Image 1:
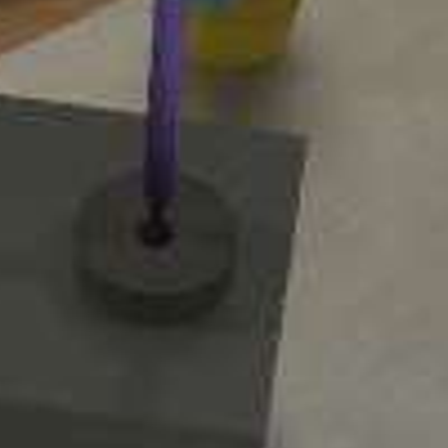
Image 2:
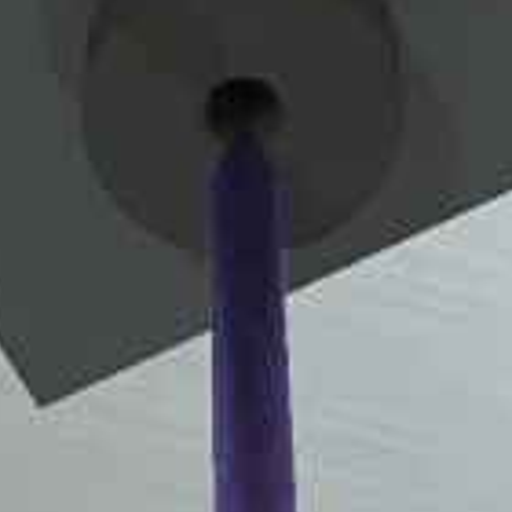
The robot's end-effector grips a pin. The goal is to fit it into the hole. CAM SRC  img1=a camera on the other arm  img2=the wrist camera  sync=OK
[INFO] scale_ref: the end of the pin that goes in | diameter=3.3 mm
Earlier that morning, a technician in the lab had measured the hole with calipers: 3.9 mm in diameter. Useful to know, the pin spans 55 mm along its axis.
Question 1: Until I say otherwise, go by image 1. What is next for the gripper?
It's lined up and straight, so slide it straight in.
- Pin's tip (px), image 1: (155, 221)
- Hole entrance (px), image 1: (156, 230)
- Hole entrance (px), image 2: (243, 116)
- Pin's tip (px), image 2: (242, 129)
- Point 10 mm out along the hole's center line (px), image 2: (246, 233)
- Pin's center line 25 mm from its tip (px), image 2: (253, 470)
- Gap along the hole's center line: 1.3 mm
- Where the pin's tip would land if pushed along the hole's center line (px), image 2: (242, 114)
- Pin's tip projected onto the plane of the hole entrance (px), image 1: (155, 230)
